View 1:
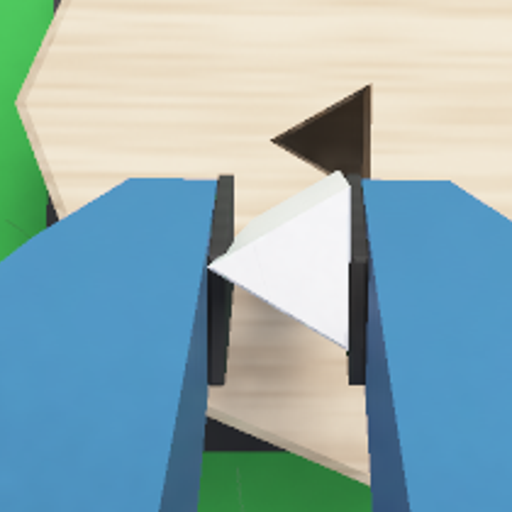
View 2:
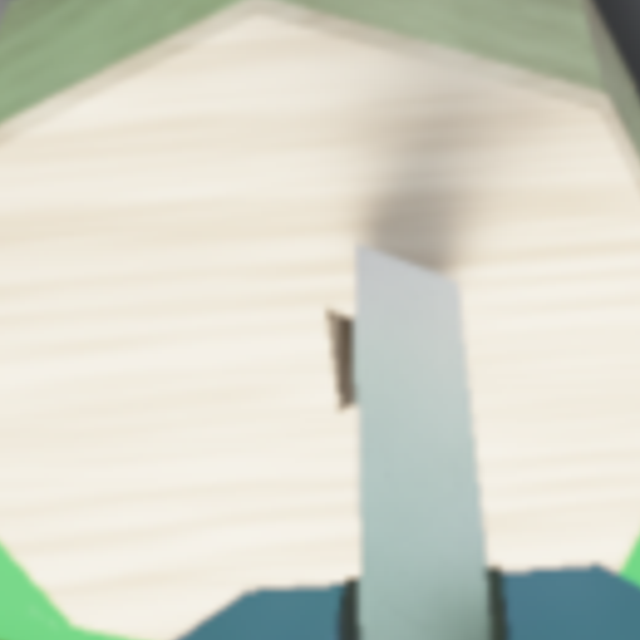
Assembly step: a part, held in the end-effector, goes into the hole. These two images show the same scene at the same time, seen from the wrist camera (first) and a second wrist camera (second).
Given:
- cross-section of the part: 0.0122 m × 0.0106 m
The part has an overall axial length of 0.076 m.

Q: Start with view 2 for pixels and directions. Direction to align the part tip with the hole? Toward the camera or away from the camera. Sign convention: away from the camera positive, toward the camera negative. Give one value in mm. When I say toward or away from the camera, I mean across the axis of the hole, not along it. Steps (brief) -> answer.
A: Tip at [393, 287], hole at [370, 358]
Gap along the axis ≈ 1.0 mm
Pushed straight in, it lands at [392, 282]
Its miss has a component of 75.4 px toward the camera
Scale that way ≈ 7.67 px/mm
Offset = 75.4 / 7.67 = 9.8 mm
Final answer: 9.8
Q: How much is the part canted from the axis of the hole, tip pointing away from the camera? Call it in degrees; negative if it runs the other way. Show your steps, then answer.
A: If it were straight, the part would be seen about 34° from end-on
It's seen about 34° from end-on
Its rear end leans 34 - 34 = 0°
Final answer: 0
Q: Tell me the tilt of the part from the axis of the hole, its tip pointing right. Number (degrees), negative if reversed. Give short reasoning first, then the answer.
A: Tip at [393, 287]
50 mm back along its center line: [410, 628]
If it were straight, that would be at [410, 628]
The difference has a component of 0.0 px left
At about 12.18 px/mm, that's 0.0 / 12.18 = 0.0 mm
Its rear end leans asin(0.0 / 50) = 0° that way
Final answer: 0
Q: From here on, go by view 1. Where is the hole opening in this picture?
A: [337, 141]
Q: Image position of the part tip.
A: [309, 219]
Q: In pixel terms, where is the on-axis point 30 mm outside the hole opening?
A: [340, 140]
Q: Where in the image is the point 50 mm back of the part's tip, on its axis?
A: [305, 245]
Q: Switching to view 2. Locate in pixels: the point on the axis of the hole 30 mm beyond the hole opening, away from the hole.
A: [375, 545]
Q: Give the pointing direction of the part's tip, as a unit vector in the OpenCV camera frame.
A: [-0.10, -0.59, 0.80]
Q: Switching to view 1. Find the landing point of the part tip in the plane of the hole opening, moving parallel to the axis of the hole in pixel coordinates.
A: [309, 219]
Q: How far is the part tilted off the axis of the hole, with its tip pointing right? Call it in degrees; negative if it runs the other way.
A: 0
